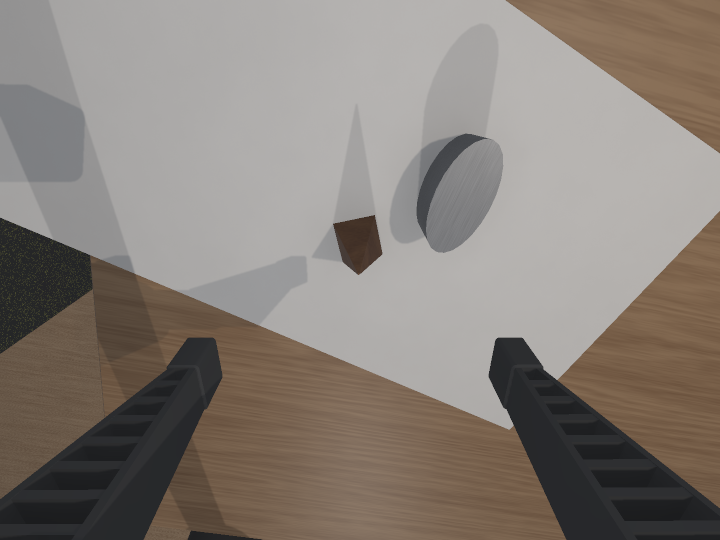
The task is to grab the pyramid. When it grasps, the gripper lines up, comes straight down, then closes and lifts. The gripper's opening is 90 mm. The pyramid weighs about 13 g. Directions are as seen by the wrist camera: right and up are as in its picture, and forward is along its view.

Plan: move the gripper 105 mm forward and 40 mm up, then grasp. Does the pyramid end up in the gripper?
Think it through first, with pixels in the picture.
Open fingertips: [286, 252] and [430, 252]
Their height above the table: 47 mm
Way in: clear.
The fingers overlap it by 12 mm from their tips.
Width at the pads: 8 mm
Once gripped, the pads press on it about 15° from head-on.
Weight: about 13 g
Center of mass: [358, 246], 2 mm horizontally from the middle of where it's gripped
The pads can hold that.
Answer: Yes

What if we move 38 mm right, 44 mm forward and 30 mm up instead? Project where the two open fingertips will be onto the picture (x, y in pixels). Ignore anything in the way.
[341, 267] and [538, 267]

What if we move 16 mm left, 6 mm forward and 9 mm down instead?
[180, 378] and [439, 378]

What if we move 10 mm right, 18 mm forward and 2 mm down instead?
[263, 352] and [499, 352]

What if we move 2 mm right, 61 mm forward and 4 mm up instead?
[272, 319] and [452, 319]

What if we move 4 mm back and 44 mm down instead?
[214, 499] and [496, 497]

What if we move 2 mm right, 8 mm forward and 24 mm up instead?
[234, 282] and [487, 283]

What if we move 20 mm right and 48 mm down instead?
[279, 502] and [550, 501]
